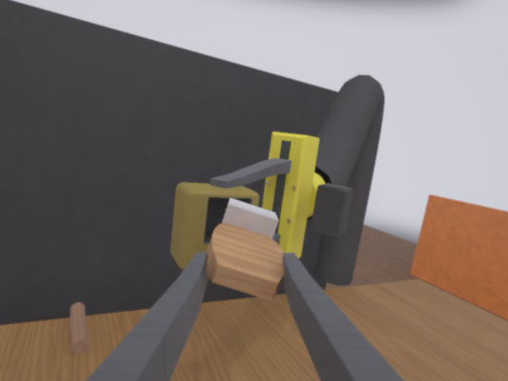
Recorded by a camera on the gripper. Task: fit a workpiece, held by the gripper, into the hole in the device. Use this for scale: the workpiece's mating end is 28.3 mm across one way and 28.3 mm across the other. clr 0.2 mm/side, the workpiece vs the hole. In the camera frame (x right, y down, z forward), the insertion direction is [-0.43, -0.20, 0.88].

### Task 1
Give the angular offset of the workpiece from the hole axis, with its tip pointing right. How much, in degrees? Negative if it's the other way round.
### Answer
25

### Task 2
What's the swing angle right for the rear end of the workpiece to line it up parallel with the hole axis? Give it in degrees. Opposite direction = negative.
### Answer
25

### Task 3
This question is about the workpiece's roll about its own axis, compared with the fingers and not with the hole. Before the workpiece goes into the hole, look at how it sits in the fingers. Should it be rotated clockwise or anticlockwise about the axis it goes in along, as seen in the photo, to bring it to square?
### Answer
It should be rotated anticlockwise.

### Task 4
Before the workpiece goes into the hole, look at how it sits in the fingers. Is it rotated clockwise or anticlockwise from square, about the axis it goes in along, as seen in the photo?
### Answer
It's rotated clockwise from square.

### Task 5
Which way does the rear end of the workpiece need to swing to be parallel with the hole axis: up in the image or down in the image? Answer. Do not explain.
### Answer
down

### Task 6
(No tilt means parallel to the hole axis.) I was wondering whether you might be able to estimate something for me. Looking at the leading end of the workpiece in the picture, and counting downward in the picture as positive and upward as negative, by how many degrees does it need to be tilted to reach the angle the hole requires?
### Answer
-5°

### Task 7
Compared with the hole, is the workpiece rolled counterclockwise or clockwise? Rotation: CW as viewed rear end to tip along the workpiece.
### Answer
clockwise

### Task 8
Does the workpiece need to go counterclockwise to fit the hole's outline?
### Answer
Yes

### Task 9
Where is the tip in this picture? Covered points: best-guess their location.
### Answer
(245, 226)

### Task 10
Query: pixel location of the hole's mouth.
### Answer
(228, 220)

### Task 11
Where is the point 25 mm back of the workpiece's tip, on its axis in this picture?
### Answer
(245, 238)

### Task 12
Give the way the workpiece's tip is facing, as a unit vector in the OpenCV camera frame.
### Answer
[0.00, -0.14, 0.99]

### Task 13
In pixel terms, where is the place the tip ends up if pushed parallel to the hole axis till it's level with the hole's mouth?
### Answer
(234, 219)

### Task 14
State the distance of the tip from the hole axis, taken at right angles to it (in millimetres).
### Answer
4.4
